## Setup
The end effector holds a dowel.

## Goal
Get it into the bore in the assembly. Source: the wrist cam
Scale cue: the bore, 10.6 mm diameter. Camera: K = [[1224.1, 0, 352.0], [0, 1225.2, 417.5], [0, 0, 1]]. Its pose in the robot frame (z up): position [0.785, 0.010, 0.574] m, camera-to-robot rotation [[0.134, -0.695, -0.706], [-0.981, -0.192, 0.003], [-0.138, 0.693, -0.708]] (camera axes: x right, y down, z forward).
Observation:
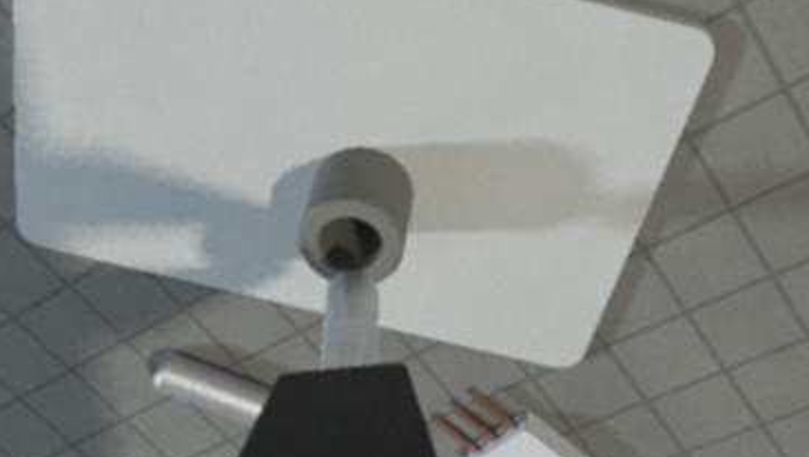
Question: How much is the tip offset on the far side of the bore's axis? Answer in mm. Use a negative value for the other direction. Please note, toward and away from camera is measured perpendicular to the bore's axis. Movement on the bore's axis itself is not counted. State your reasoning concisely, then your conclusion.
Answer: Tip at (352, 290), bore at (350, 245)
Gap along the axis ≈ 4.6 mm
Pushed straight in, it lands at (356, 273)
Its miss has a component of 25.4 px to the far side
Scale that way ≈ 4.89 px/mm
Offset = 25.4 / 4.89 = 5.2 mm
Final answer: 5.2
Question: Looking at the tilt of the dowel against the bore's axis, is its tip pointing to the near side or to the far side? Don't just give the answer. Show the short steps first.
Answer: If it were straight, the dowel would be seen about 39° from end-on
It's seen about 27° from end-on
Its tail end leans 39 - 27 = 12° to the near side, so its tip points to the far side
Final answer: far side
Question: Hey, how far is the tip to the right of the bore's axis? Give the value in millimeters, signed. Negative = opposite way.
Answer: 2.0
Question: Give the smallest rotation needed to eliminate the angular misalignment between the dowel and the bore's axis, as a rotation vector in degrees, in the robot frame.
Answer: [-5, -12, 0]
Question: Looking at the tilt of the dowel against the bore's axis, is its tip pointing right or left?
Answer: left
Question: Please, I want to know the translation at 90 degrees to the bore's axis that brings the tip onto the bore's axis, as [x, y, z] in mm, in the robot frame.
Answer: [5.3, 1.7, 0.0]
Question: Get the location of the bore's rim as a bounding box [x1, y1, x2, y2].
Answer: [318, 218, 382, 272]
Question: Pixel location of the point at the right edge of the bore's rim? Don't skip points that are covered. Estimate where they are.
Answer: (382, 253)
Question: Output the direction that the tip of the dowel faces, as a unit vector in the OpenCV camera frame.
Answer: [0.02, -0.54, 0.84]
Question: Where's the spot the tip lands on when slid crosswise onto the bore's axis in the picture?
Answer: (346, 263)
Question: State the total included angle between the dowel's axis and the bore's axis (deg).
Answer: 13
